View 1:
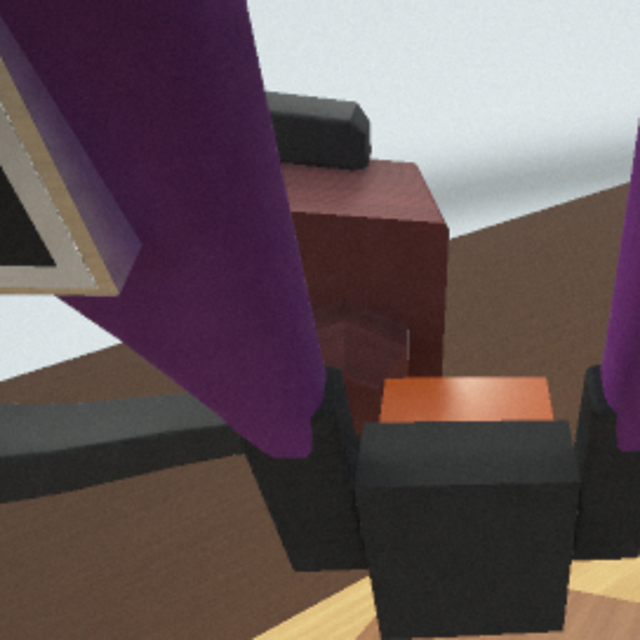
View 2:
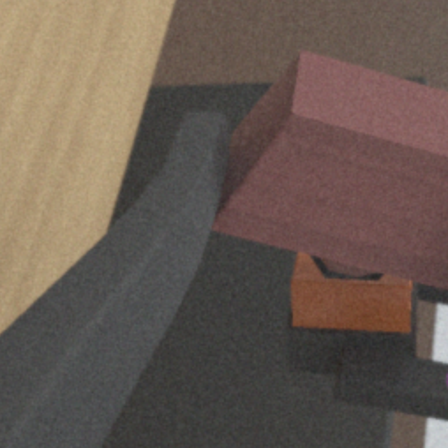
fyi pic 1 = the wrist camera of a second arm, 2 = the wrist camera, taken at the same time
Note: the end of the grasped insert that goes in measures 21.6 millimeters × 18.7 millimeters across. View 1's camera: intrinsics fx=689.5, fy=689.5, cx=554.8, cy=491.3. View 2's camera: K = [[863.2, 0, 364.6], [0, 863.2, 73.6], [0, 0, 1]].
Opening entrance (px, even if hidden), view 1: (468, 446)
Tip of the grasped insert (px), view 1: (347, 399)
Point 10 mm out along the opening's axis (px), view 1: (467, 407)
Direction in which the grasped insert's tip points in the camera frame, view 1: [0.10, 0.87, -0.49]
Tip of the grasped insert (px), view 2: (343, 256)
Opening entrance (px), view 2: (355, 250)
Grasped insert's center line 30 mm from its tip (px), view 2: (394, 128)
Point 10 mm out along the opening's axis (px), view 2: (355, 212)
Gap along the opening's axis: 13.4 mm
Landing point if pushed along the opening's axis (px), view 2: (344, 311)
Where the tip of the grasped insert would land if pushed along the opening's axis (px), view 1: (337, 452)

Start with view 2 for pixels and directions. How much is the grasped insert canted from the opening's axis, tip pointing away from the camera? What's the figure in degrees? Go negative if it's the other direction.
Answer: 3

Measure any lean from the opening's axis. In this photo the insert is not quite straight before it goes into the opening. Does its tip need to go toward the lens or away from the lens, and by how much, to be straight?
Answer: Toward the lens, 3°

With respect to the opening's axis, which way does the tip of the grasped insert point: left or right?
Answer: Left

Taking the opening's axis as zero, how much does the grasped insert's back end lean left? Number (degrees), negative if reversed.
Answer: -18

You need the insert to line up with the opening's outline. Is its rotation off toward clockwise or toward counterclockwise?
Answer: It's off toward counterclockwise.

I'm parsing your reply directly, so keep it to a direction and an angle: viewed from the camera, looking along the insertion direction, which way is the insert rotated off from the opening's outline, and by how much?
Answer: counterclockwise 4°

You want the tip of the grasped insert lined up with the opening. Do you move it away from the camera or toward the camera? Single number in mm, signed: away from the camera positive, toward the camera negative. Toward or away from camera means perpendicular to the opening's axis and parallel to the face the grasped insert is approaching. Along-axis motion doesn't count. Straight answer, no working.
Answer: 18.8

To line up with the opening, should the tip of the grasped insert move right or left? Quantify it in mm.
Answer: Right, 2.4 mm
